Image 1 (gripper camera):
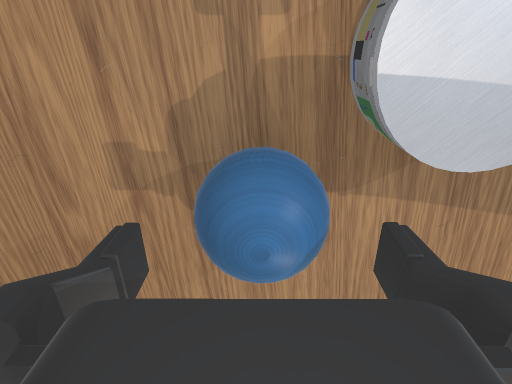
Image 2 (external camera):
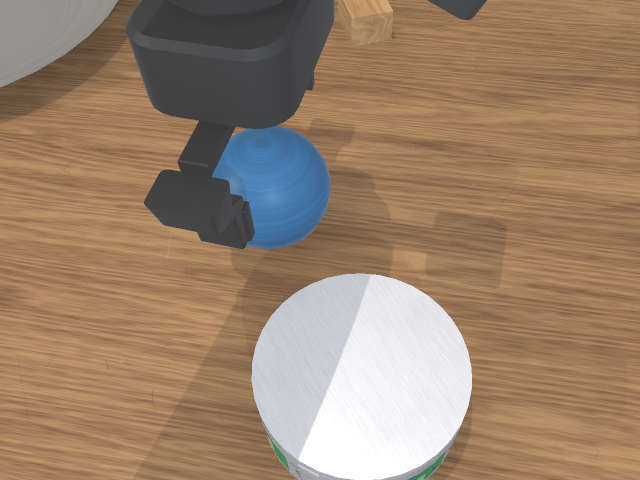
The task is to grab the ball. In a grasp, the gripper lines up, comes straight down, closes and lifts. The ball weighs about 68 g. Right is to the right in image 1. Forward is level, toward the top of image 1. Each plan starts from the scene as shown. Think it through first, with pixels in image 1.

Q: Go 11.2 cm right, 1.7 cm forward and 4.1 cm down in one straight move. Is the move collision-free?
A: Path of the gripper's tip: (260, 247) to (497, 169)
Height above the table: 5.5 cm to 1.4 cm
After 2.2 cm, a finger hits the ball at (201, 231).
Answer: No

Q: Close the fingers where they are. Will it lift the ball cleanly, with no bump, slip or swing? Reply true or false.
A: Open fingertips: (145, 247) and (377, 247)
Their height above the table: 5.5 cm
Way in: clear.
The fingers overlap it by 0.5 cm from their tips.
They meet a corner or a slope.
That's too steep for friction to hold.
Answer: false
